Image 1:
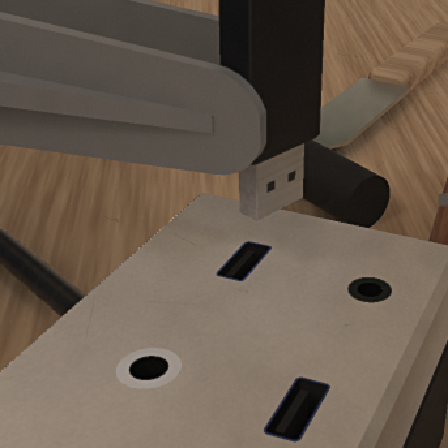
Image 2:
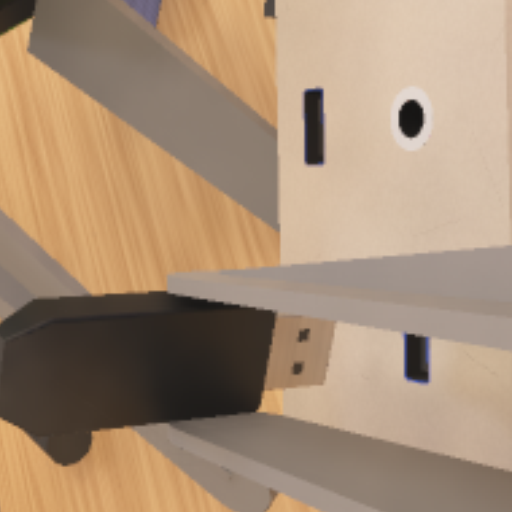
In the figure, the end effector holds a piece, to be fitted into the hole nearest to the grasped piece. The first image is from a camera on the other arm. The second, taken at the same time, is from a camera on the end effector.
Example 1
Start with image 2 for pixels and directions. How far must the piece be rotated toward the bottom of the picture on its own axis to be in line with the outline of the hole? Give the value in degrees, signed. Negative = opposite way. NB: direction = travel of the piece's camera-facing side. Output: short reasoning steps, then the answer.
Across its tip, its midline runs from x=317, y=378 to x=330, y=305
Matched to the hole, that would run from x=324, y=382 to x=323, y=302
So it's rolled about 19° toward the bottom of the picture
So: -19

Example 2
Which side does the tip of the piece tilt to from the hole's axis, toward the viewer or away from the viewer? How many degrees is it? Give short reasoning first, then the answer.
Tip at x=323, y=342
50 mm back along its center line: x=14, y=369
If it were straight, that would be at x=15, y=369
The difference has a component of 1.6 px away from the viewer
At about 2.79 px/mm, that's 1.6 / 2.79 = 0.6 mm
Its rear end leans asin(0.6 / 50) = 1° that way, so its tip points toward the viewer
So: 1° toward

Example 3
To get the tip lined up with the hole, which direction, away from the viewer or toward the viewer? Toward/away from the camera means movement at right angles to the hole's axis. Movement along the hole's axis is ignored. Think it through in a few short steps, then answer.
Image 2: tip at x=323, y=342, hole at x=416, y=338
Image 1: tip at x=271, y=205, hole at x=244, y=260
Let g be the gap along the axis, d the offset away from image 2's camera, and s the offset downward in image 2
s ≈ -0.7 mm
In image 2 it looks 13.6 mm out along the axis: 0.76 g + 0.64 d = 13.6
In image 1 it looks 5.0 mm across the axis (right is positive): 0.95 d + 0.3 s = 5.0
Solving: g = 13.3 mm, d = 5.5 mm
So: toward

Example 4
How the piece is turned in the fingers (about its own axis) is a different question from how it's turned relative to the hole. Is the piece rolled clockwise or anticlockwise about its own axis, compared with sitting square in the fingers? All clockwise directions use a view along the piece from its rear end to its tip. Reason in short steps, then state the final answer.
Across its tip, its midline runs from x=317, y=378 to x=330, y=305
Square in the fingers, that would run from x=324, y=382 to x=323, y=302
So it's rolled about 19° clockwise
So: clockwise

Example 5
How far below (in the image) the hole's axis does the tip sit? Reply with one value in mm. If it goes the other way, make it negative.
-0.7

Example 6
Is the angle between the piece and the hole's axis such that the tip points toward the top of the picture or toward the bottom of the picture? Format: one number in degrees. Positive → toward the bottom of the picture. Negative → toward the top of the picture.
0
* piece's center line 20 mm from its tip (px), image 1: x=272, y=101
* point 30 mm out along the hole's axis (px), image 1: x=241, y=113
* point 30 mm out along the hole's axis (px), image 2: x=249, y=353
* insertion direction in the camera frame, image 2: [0.89, 0.00, 0.45]
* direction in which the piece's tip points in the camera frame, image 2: [0.90, -0.01, 0.44]
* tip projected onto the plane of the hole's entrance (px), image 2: x=392, y=336
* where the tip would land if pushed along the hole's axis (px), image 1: x=272, y=266

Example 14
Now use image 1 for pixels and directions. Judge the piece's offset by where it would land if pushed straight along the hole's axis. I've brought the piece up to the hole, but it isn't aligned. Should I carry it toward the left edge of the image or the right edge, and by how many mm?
The left edge, 5.1 mm

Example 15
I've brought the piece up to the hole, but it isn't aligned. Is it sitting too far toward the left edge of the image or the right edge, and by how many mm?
The right edge, 5.1 mm

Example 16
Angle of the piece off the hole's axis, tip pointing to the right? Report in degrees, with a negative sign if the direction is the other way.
-1
